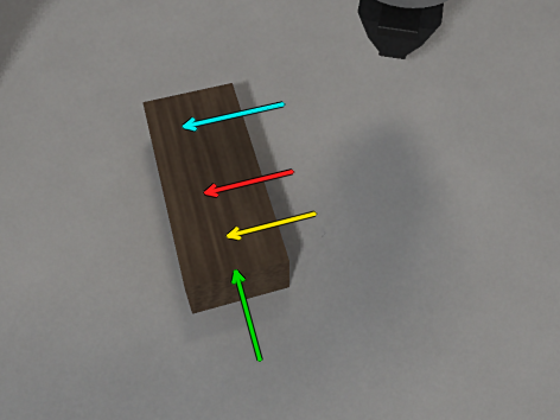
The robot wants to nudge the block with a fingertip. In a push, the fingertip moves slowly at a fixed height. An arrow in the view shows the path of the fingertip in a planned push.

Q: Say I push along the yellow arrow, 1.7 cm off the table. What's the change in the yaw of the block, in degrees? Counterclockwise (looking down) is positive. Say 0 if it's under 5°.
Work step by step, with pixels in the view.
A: The push goes from (314, 213) to (228, 235).
In the view, it goes mostly left.
The center of mass is at (213, 191).
The push's line passes below the center of mass.
Pushing left, below the center of mass, turns it clockwise.
Answer: -31
